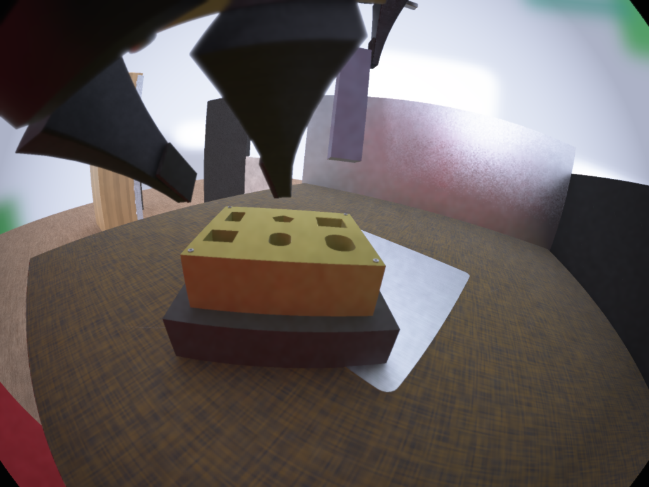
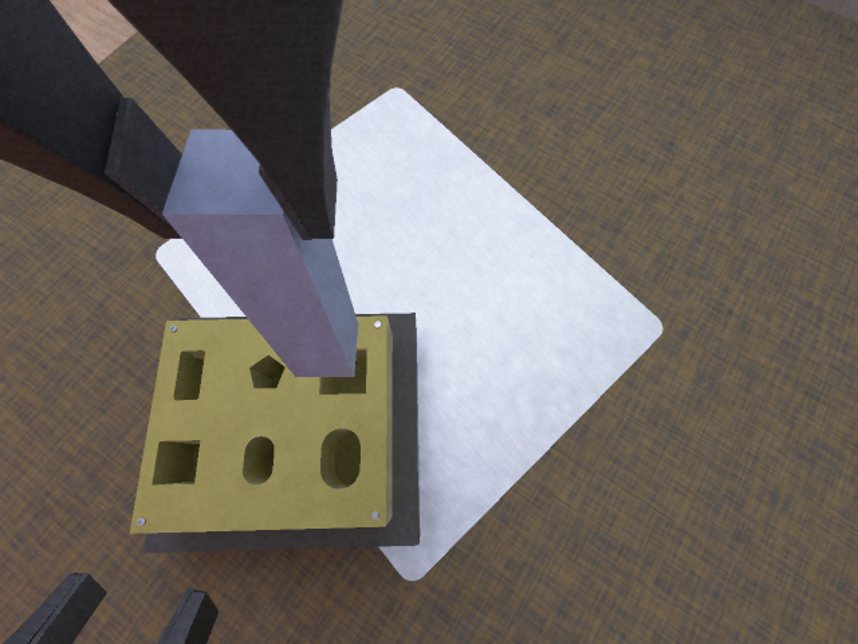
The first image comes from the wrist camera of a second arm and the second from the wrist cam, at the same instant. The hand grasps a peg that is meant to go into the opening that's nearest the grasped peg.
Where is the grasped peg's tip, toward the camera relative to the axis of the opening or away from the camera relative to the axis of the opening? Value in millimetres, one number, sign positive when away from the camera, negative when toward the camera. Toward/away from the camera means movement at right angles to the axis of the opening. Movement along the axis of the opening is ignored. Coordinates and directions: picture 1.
-1.3
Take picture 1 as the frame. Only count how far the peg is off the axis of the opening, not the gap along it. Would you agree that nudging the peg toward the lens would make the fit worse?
Yes
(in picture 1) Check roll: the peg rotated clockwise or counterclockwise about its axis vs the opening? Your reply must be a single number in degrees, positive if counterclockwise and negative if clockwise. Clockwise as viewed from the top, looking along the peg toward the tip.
-1
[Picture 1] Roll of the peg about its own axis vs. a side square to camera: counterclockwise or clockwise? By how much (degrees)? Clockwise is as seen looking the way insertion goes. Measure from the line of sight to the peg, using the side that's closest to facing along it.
10 degrees counterclockwise
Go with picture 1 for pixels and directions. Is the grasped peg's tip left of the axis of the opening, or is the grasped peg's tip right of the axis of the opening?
right
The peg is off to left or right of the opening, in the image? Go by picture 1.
Right
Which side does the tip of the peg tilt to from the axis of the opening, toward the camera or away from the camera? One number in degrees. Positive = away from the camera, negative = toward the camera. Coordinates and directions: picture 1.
-8
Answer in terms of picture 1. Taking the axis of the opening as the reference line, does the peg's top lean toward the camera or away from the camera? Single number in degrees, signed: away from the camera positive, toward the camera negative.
8
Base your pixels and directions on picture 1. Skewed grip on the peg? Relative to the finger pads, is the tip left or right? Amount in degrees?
1 degree left
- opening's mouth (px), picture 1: [331, 222]
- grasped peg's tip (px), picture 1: [343, 160]
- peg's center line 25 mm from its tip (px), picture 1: [346, 132]
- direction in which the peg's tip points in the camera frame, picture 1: [-0.10, 0.96, 0.25]
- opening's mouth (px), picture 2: [343, 371]
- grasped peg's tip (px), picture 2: [327, 349]
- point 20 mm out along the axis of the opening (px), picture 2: [336, 363]
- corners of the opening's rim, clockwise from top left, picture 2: [322, 350], [366, 349], [365, 393], [320, 394]
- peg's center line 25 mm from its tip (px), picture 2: [315, 325]
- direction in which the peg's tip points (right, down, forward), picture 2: [-0.01, 0.44, 0.90]
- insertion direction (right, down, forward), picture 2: [0.00, 0.31, 0.95]
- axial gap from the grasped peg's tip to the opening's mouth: 58.2 mm
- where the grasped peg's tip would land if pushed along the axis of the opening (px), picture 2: [350, 374]
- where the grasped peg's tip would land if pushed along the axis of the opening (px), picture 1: [335, 223]
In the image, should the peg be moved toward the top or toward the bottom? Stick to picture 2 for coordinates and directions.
Top
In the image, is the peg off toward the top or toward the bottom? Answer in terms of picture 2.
Bottom
